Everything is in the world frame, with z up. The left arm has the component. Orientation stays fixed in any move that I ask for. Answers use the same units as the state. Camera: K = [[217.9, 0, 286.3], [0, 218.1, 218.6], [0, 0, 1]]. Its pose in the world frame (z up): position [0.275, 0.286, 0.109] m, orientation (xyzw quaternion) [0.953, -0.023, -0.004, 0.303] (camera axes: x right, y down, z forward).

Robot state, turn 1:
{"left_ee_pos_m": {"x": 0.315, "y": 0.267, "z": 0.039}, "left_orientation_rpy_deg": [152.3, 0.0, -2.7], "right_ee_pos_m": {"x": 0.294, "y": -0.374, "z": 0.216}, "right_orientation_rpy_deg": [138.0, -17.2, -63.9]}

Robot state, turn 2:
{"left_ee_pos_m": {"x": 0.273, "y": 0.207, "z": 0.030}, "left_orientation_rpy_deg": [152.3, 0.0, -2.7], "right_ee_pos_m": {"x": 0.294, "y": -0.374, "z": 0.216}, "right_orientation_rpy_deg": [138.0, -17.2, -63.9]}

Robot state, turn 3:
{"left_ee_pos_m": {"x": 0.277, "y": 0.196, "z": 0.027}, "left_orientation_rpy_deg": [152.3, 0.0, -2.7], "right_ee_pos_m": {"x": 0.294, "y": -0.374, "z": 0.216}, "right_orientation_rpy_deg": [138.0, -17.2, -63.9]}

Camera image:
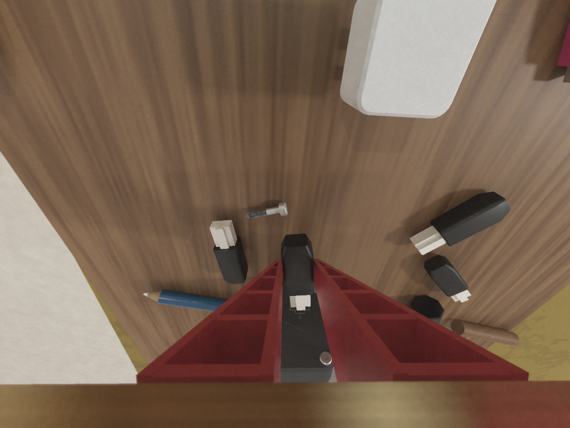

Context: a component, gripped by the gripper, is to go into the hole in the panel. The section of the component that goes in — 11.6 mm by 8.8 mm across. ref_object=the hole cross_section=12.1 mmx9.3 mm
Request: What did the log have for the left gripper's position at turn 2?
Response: {"x": 0.273, "y": 0.207, "z": 0.030}

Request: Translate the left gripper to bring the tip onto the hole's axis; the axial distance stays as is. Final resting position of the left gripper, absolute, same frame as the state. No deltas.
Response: {"x": 0.277, "y": 0.196, "z": 0.020}
